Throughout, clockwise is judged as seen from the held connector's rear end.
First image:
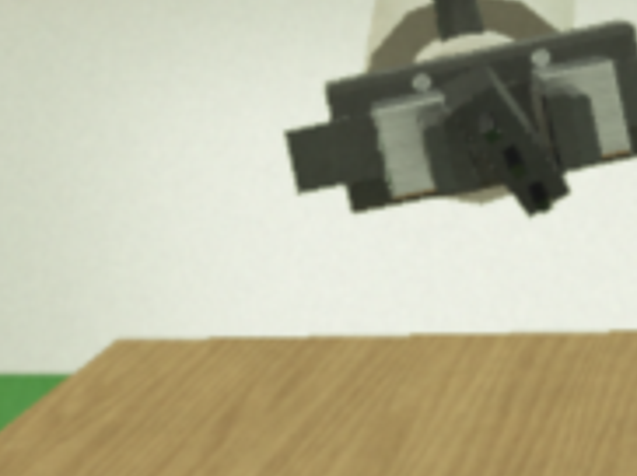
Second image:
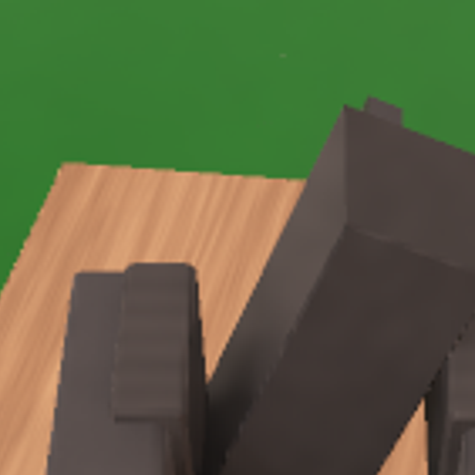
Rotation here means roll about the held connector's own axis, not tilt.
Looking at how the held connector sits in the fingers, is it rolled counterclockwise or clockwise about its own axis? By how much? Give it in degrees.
Clockwise, 23 degrees
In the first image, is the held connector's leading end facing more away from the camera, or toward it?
Toward
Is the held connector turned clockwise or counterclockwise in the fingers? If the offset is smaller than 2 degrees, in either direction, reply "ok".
Clockwise
